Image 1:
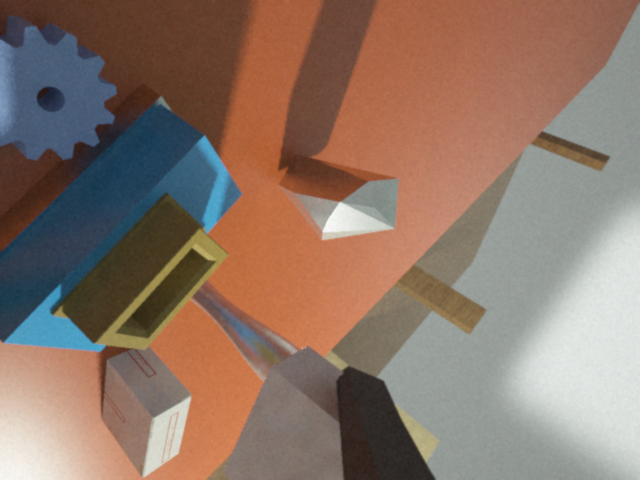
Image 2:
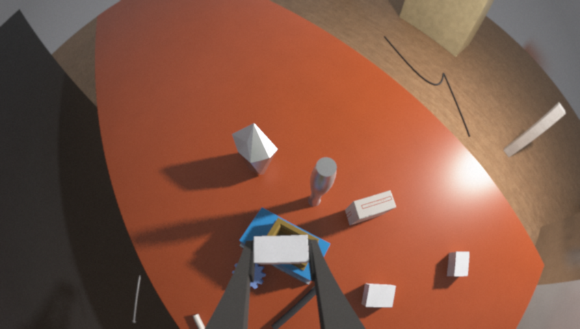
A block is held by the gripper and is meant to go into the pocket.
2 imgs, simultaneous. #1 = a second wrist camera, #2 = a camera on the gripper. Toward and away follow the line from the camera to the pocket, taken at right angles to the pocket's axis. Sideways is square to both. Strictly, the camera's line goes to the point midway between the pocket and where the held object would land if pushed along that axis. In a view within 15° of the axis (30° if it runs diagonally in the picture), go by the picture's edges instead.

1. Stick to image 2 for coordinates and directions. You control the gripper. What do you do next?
Swing the block's rear end 7° right and 6° up in the image, pivoting on its leading end. Turn it 31° clockwise, as seen from its rear end. Move the block 10.9 mm right and 22.9 mm up in the image. Then push it straight in.

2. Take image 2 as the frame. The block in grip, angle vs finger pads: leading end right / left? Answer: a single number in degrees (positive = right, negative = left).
+4

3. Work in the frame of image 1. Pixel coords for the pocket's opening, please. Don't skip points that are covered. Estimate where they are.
(170, 293)

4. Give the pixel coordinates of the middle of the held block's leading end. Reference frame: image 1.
(266, 406)

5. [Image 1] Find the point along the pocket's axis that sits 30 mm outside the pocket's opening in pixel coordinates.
(230, 346)

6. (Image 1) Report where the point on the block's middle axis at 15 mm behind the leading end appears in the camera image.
(310, 446)

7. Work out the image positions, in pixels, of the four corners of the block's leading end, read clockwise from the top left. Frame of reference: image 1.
(270, 366), (307, 345), (263, 438), (222, 471)

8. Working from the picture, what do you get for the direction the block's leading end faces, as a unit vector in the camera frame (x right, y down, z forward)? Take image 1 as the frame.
[-0.78, -0.47, 0.40]

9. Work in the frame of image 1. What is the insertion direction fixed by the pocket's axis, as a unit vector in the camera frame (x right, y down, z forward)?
[-0.78, -0.57, 0.27]

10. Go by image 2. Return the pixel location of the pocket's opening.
(291, 241)

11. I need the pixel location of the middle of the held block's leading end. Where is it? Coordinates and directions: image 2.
(283, 252)

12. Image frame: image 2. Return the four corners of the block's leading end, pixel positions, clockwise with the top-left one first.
(260, 241), (305, 240), (307, 263), (260, 264)

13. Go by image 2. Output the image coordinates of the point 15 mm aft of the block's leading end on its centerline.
(282, 250)

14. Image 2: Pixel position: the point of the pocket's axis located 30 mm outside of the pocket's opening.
(294, 233)

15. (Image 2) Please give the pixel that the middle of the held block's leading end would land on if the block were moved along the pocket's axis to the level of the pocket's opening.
(280, 263)

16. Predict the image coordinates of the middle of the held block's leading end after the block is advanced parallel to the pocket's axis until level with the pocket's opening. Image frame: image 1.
(129, 280)

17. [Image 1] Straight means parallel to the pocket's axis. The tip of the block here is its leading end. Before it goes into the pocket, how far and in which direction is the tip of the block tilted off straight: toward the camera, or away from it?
9° away from the camera

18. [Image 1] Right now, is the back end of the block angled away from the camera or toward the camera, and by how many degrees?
Toward the camera, 9 degrees
